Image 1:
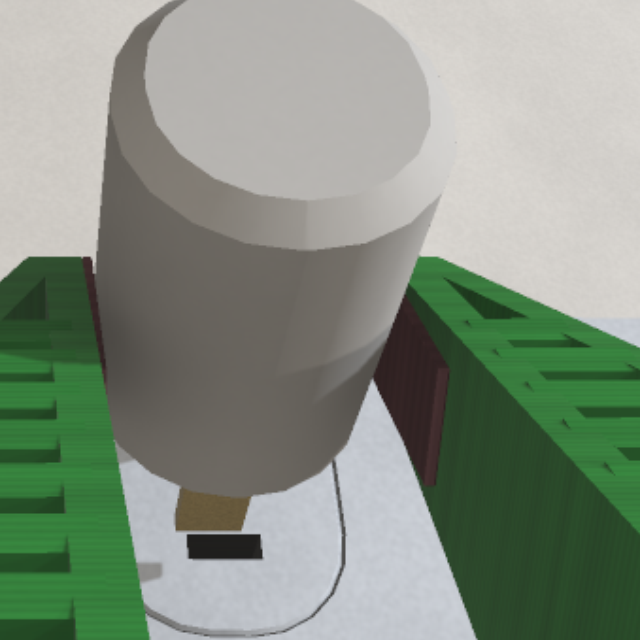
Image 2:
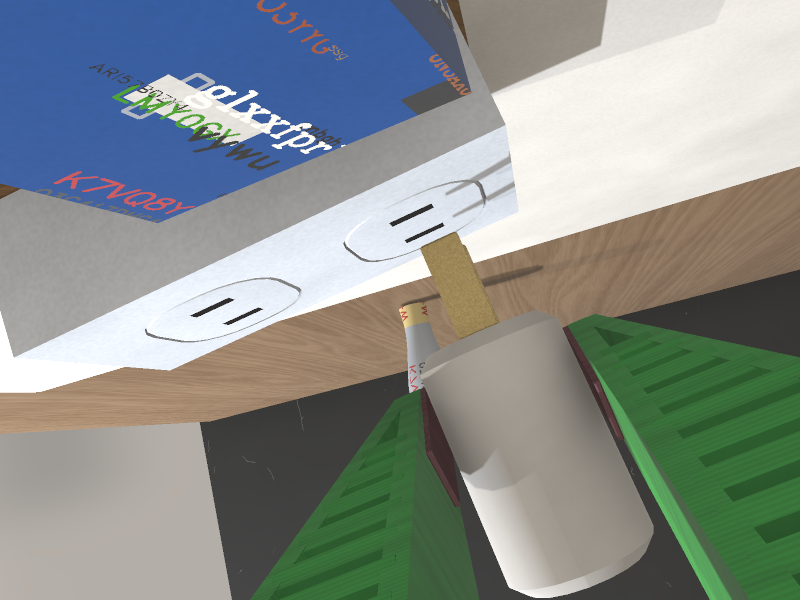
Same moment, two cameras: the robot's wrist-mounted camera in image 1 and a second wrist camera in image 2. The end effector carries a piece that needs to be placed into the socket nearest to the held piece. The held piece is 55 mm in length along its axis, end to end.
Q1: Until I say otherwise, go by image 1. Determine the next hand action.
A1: Tilt the piece's back end 3° nearer to the camera, pivoting on its leading end. Move the piece 2 mm to the right and 1 mm further from the camera. Then push it straight in.
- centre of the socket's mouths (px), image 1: [219, 486]
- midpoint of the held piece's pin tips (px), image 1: [201, 465]
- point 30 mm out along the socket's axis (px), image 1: [261, 337]
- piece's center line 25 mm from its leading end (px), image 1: [232, 324]
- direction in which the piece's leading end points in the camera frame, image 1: [-0.01, 0.66, 0.75]
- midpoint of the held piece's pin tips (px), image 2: [443, 245]
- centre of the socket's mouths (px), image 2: [418, 224]
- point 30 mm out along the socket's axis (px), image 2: [490, 390]
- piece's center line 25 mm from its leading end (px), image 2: [504, 385]
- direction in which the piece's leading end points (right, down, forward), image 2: [-0.38, -0.91, 0.17]
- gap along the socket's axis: 5 mm
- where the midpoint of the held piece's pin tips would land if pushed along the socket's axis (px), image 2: [431, 218]
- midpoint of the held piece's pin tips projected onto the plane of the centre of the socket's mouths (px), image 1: [195, 487]
